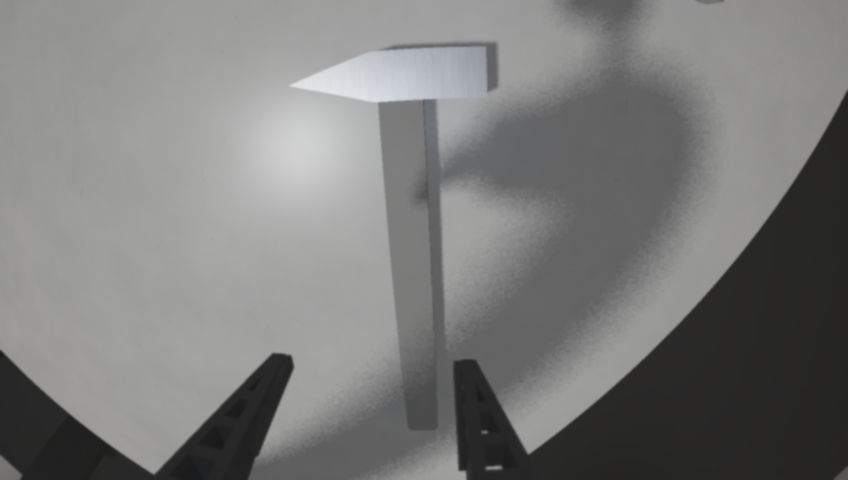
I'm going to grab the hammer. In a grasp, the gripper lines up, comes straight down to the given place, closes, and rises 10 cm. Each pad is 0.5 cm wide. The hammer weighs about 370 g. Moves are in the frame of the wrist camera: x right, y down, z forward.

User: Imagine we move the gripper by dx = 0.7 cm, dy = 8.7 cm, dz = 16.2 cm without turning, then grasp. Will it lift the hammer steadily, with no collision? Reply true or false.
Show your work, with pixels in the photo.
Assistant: Open fingertips: (380, 409) and (445, 411)
Their height above the table: 0.8 cm
Way in: clear.
The fingers overlap it by 1.0 cm from their tips.
Width at the pads: 2.1 cm
Once gripped, the pads press on it head-on.
Weight: about 370 g
Center of mass: (407, 108), 20.5 cm horizontally from the middle of where it's gripped
That's more twist than the pads can resist.
Answer: false
